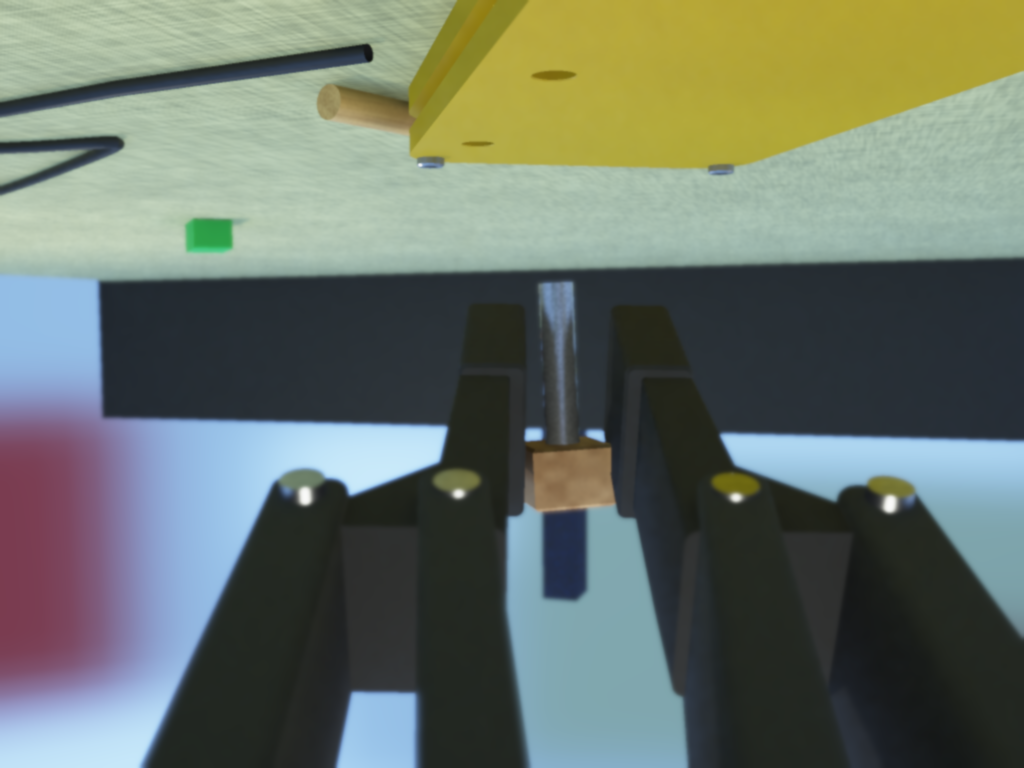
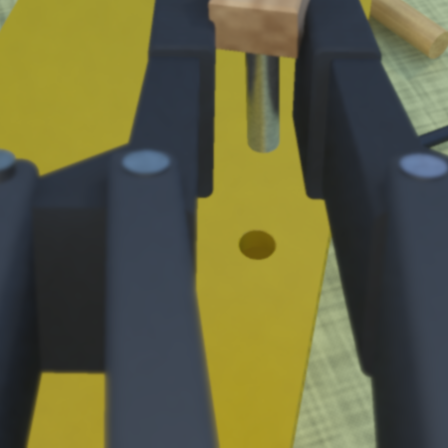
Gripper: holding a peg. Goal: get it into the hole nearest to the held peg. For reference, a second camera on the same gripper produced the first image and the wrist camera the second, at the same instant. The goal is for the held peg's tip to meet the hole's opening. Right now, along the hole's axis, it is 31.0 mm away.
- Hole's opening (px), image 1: (554, 76)
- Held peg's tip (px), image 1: (555, 283)
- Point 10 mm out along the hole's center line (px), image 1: (554, 143)
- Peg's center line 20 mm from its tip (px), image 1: (561, 416)
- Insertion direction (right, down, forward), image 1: [-0.01, -1.00, -0.06]
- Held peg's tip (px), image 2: (263, 141)
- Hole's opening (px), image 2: (257, 244)
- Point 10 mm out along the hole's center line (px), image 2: (258, 209)
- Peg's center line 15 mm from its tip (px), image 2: (262, 72)
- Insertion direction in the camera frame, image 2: [0.02, 0.73, 0.68]
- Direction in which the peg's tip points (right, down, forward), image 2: [0.05, 0.74, 0.67]
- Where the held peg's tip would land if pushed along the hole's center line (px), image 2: (258, 258)
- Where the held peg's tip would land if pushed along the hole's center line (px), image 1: (554, 70)
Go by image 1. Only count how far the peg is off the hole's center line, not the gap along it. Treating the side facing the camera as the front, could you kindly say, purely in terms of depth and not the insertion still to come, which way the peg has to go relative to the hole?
Toward the back
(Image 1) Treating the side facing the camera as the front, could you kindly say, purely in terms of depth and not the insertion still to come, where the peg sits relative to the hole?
In front of it
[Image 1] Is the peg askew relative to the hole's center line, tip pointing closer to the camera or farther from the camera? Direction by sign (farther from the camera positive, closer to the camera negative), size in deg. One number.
-0.4
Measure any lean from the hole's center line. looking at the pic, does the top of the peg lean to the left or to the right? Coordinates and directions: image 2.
left
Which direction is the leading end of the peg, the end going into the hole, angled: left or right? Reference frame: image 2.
right
